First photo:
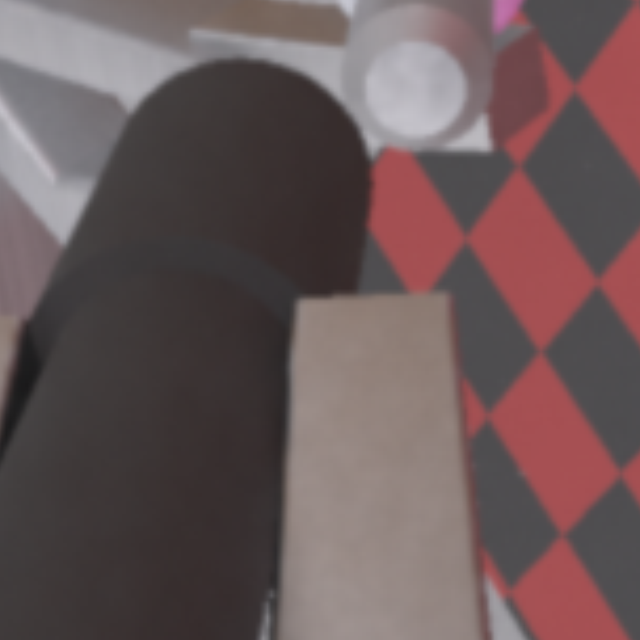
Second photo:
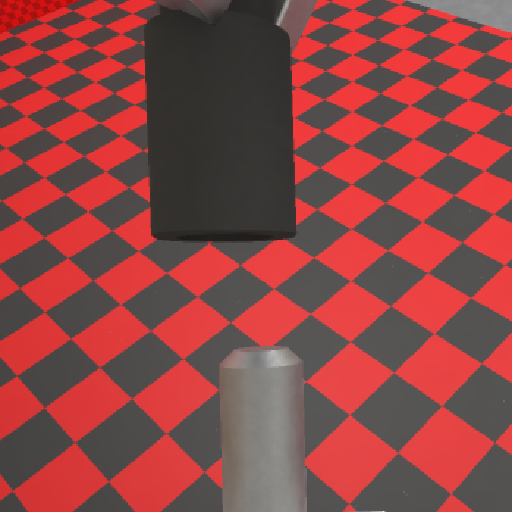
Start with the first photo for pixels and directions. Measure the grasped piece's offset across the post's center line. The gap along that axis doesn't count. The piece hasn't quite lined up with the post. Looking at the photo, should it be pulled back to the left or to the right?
It should be pulled back to the right.

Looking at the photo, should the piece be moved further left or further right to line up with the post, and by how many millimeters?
Further right, 10.2 mm

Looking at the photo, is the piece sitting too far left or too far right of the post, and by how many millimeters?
Too far left, 10.2 mm
